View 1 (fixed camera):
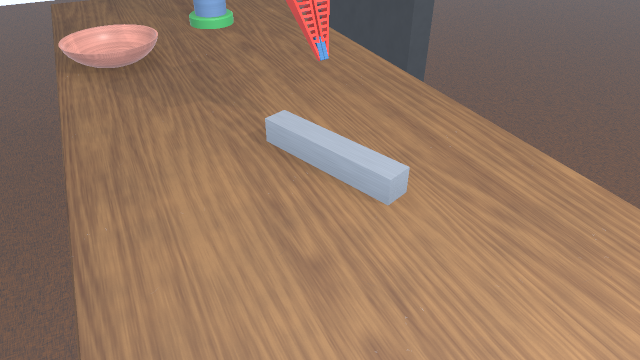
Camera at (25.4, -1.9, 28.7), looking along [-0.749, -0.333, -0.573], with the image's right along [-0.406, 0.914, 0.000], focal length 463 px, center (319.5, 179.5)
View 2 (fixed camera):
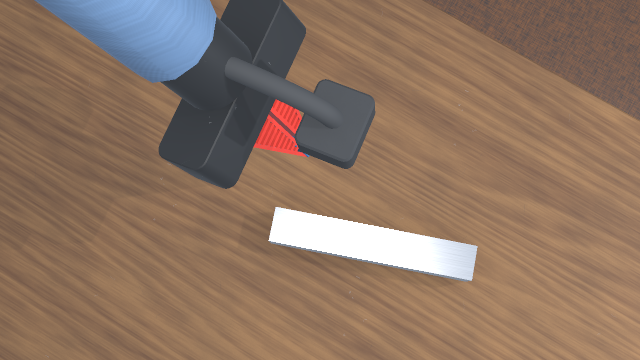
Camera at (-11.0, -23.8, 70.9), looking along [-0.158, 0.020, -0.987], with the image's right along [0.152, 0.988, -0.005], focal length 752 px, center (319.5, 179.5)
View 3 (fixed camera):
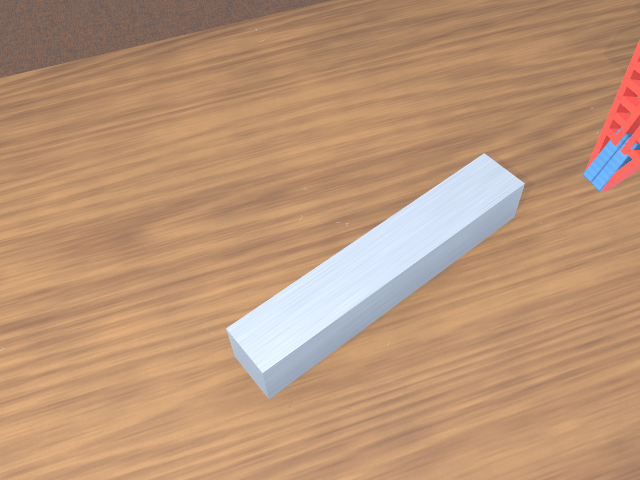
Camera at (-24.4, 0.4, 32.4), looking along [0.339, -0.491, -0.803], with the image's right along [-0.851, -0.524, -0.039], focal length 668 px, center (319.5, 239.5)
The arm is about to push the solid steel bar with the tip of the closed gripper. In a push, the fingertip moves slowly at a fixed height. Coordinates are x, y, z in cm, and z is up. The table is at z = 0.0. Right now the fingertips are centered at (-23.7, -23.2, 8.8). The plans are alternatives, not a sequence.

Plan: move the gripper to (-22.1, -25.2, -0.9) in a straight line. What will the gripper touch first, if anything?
The table

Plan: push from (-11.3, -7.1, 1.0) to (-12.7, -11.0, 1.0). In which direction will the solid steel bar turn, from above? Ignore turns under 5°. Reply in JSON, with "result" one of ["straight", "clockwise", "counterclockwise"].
{"result": "straight"}

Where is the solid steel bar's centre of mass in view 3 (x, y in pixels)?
(384, 267)

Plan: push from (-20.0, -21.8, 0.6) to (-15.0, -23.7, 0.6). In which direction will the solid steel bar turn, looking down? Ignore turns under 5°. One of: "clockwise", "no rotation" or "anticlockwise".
anticlockwise

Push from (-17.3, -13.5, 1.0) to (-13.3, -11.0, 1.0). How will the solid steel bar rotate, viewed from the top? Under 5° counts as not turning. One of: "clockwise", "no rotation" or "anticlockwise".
clockwise

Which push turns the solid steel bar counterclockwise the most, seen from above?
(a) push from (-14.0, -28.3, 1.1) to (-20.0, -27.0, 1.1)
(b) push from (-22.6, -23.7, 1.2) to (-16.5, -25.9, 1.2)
(b)

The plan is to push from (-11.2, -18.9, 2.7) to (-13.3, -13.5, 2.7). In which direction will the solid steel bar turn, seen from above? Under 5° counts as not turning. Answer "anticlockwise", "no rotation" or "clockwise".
anticlockwise

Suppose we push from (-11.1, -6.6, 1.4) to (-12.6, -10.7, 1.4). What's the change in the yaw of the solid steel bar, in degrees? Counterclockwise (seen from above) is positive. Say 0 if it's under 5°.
0

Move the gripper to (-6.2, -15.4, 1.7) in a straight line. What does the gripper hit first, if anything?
Nothing

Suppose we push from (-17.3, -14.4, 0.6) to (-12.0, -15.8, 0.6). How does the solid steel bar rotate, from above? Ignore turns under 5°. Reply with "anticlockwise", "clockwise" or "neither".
clockwise

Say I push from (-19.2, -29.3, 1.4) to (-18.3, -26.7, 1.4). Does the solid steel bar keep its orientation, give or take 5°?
Yes
